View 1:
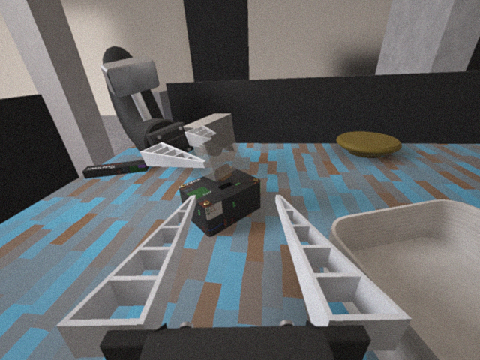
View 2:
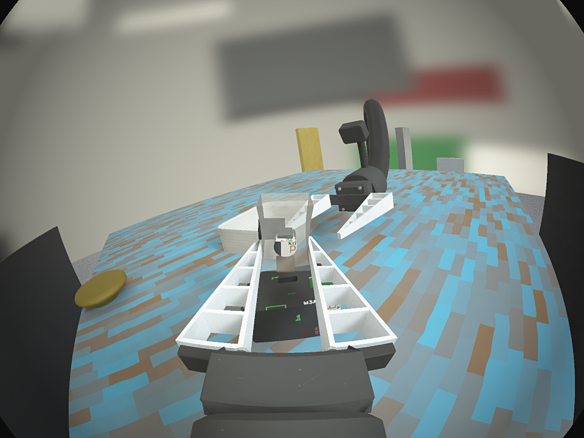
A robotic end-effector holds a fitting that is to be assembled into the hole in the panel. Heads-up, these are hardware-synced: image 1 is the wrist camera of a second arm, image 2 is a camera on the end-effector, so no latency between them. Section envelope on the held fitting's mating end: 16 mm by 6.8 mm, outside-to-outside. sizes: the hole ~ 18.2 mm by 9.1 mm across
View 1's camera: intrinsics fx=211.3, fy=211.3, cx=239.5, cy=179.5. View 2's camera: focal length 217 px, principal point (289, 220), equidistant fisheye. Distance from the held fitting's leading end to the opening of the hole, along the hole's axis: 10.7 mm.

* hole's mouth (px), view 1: (226, 185)
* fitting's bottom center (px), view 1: (225, 177)
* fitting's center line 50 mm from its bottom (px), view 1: (212, 136)
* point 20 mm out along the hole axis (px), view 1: (224, 170)
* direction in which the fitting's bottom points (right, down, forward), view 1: [0.24, 0.84, 0.48]
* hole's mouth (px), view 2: (287, 279)
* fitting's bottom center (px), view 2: (285, 270)
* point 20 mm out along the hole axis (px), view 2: (283, 261)
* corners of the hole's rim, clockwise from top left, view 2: (278, 278), (297, 275), (297, 281), (277, 283)
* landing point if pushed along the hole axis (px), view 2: (287, 279)
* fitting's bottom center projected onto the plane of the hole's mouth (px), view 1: (226, 185)
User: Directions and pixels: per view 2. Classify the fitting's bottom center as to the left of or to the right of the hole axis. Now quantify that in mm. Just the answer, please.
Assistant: left, 0.1 mm
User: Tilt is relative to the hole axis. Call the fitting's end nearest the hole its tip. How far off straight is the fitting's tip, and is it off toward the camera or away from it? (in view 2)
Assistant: 8°, away from the camera
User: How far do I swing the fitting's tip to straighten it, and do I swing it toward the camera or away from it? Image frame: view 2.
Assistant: 8°, toward the camera
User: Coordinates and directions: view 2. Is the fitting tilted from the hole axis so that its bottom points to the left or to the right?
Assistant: left
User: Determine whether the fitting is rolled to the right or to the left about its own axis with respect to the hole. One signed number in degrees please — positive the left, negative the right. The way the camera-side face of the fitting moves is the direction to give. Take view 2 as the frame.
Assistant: 0
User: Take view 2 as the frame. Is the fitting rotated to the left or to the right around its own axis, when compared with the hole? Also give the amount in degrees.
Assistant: 0 degrees
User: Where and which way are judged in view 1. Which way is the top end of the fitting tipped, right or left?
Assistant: It's tipped left.
